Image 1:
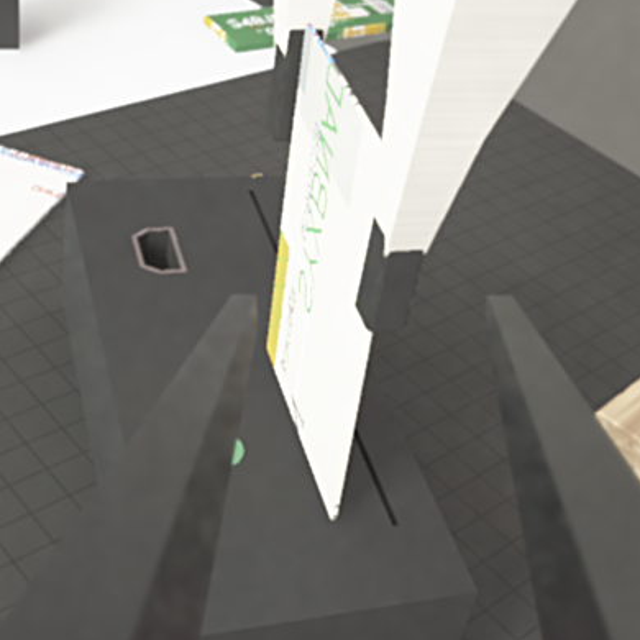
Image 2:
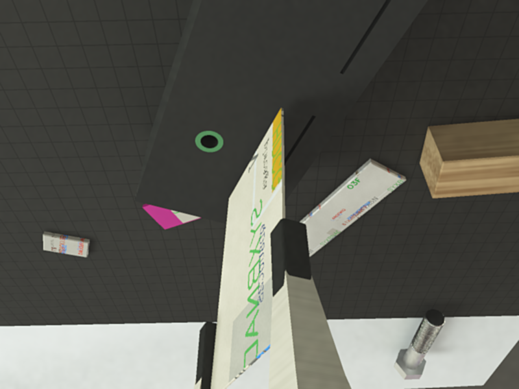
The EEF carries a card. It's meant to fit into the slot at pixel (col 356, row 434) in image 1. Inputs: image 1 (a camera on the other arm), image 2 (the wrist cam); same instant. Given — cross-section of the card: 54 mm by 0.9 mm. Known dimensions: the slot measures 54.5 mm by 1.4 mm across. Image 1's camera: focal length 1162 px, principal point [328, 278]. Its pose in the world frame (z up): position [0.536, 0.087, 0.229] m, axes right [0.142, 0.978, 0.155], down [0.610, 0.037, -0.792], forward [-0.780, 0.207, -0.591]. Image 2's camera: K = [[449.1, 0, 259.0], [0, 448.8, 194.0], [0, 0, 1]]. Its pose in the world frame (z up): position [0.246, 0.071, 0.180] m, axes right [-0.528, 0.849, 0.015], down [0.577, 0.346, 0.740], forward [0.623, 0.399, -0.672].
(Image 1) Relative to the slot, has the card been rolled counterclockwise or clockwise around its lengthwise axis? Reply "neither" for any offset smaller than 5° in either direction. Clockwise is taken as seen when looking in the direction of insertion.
neither
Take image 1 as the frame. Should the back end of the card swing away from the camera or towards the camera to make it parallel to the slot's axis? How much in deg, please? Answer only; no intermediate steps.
away, 2°
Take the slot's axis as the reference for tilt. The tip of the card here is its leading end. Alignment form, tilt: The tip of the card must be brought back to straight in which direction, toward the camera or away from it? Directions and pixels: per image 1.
The tip must be brought back 2° toward the camera.
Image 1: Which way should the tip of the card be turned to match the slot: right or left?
Left
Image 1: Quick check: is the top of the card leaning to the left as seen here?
Yes.
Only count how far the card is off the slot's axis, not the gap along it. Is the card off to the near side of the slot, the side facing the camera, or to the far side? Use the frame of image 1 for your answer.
near
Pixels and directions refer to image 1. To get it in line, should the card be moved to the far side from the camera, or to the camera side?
To the far side from the camera, 5 mm.
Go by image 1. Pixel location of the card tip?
[298, 427]
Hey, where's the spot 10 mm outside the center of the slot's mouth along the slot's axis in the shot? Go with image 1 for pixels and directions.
[363, 402]
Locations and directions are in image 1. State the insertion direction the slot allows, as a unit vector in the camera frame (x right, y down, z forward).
[-0.15, 0.79, 0.59]
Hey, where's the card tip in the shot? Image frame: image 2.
[253, 157]
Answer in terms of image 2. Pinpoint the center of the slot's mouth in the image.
[283, 164]
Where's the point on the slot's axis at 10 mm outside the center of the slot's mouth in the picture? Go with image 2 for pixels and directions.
[284, 181]
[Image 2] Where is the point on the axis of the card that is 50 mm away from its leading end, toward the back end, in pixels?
[248, 262]
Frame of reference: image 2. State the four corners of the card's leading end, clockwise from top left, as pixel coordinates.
[279, 110], [281, 111], [232, 196], [230, 196]
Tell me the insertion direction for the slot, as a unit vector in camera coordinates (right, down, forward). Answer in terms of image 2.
[-0.01, -0.74, 0.67]
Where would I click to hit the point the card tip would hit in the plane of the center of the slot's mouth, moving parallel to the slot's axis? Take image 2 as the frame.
[253, 152]
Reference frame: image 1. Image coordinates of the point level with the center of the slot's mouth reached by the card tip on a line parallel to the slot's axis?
[297, 437]
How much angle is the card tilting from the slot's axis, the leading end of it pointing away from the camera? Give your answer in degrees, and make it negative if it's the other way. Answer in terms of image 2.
0
